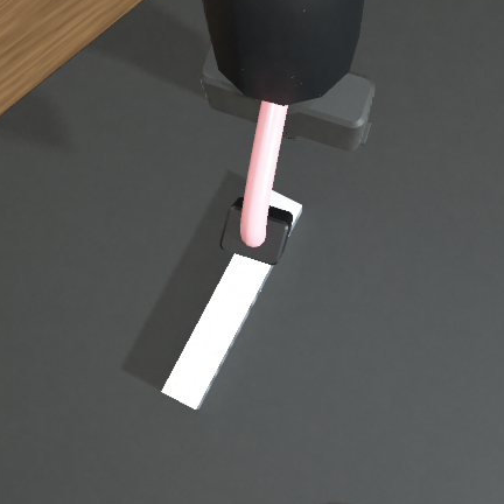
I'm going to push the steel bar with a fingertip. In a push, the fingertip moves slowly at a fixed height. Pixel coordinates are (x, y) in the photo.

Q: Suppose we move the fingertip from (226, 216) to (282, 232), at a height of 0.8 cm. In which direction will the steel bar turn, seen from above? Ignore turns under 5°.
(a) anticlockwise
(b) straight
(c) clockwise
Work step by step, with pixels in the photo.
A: In the photo, it goes mostly right.
The center of mass is at (234, 298).
The push's line passes above the center of mass.
Pushing right, above the center of mass, turns it clockwise.
Answer: c
